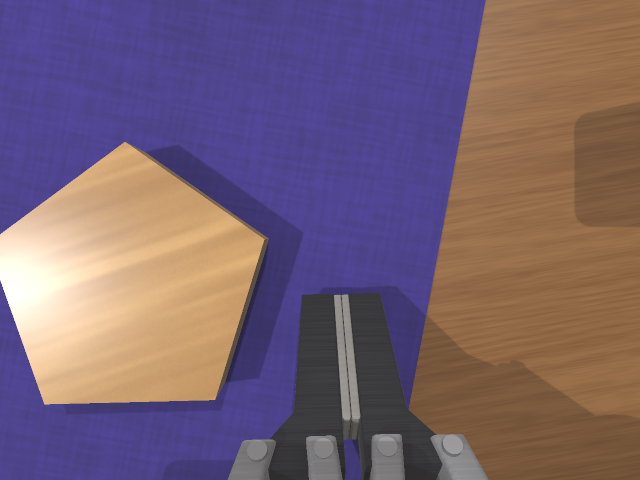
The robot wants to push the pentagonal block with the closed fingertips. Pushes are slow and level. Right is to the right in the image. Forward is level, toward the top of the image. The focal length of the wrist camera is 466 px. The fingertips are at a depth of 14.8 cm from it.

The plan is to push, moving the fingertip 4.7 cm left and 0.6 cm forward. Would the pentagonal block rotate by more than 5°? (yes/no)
no

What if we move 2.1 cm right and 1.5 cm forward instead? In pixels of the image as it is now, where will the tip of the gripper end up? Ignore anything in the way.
(406, 259)
